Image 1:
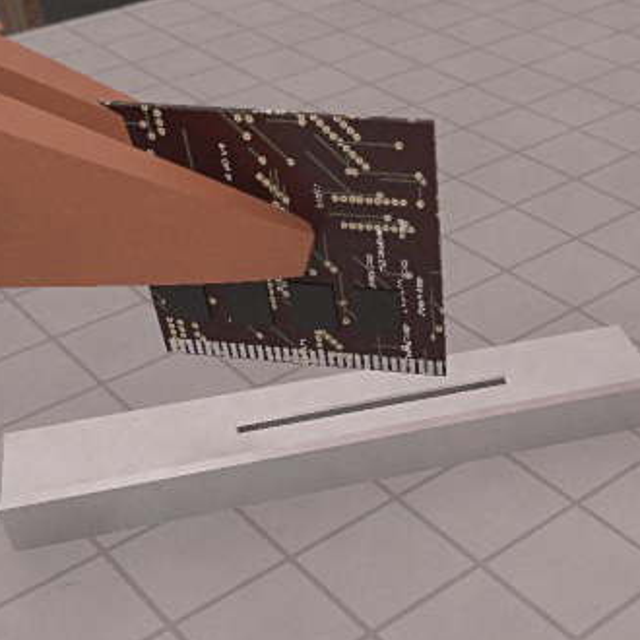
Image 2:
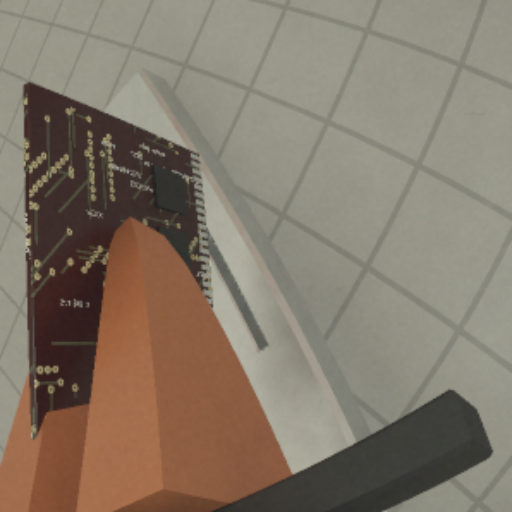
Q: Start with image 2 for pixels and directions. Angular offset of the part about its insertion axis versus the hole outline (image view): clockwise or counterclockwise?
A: clockwise

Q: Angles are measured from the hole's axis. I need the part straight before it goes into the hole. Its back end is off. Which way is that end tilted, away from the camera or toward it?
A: Toward the camera.

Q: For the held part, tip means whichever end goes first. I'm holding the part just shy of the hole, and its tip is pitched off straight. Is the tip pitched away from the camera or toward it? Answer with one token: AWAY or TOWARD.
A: AWAY

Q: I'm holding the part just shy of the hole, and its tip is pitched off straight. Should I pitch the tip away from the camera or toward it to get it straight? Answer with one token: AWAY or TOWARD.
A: TOWARD

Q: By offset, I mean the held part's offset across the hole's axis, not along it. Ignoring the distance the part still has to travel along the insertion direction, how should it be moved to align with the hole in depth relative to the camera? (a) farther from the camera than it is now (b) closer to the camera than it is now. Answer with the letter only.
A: a

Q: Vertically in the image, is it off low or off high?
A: Low

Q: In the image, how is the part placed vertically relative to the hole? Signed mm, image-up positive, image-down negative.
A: -8.2 mm

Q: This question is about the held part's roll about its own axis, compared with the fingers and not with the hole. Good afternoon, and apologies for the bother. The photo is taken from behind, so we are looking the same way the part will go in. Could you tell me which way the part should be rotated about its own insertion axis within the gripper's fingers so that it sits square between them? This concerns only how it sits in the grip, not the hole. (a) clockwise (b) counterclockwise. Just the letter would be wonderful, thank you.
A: b

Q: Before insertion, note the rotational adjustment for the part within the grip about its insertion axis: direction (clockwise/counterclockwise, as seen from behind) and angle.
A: Counterclockwise, 25.8°

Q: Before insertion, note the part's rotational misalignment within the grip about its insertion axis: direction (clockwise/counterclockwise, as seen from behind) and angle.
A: Clockwise, 25.8°
